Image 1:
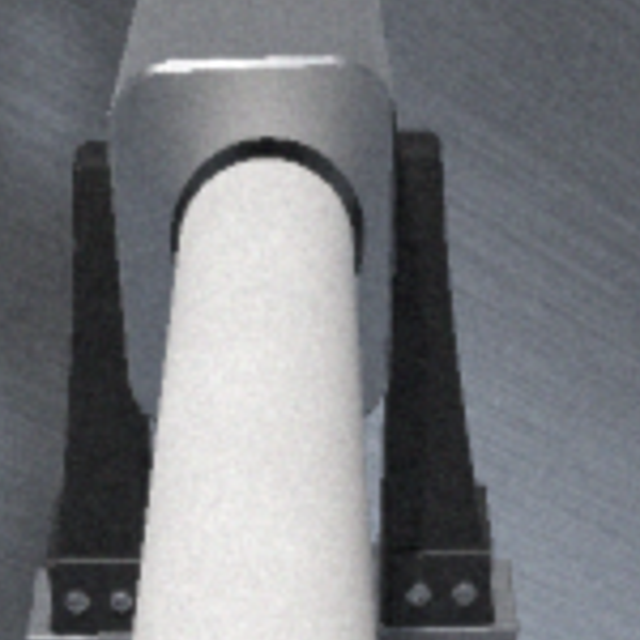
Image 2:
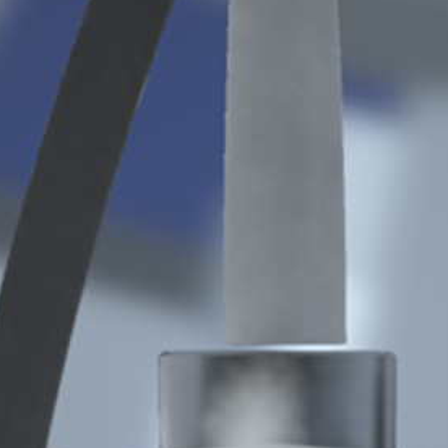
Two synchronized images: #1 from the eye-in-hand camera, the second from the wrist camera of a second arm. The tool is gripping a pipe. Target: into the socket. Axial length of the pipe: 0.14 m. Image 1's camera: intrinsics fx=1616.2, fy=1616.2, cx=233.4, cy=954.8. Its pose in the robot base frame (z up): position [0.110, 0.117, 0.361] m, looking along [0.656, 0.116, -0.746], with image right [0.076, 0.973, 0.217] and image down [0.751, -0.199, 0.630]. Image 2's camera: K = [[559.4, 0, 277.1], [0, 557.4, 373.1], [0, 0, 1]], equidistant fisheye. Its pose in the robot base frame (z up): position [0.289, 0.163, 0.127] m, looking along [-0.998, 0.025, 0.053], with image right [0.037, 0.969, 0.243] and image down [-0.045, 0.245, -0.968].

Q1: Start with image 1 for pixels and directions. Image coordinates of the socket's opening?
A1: [267, 241]
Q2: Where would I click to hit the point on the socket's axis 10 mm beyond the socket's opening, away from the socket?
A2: [267, 270]
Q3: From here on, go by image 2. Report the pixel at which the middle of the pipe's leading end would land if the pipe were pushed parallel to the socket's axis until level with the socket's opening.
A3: [285, 355]
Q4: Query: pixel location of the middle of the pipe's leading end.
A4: [285, 344]
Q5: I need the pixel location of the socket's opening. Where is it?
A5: [286, 355]
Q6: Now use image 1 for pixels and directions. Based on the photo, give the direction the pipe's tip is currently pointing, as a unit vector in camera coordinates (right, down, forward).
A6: [0.03, -0.73, 0.69]
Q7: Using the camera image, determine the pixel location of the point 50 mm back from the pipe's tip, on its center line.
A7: [260, 435]
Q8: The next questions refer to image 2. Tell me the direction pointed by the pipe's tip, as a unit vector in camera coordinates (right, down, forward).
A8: [0.00, 1.00, 0.05]
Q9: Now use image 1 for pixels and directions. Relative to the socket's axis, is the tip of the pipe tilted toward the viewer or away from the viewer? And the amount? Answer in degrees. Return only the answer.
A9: toward, 2 degrees
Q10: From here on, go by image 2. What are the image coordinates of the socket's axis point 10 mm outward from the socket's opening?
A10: [286, 303]
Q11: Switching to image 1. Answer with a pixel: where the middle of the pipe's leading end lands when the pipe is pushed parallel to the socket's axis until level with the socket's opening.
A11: [266, 244]
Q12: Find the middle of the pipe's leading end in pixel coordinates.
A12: [266, 249]
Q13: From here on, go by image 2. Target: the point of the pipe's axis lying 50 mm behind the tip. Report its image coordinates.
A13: [284, 102]
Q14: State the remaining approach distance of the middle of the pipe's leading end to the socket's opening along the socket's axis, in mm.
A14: 2 mm
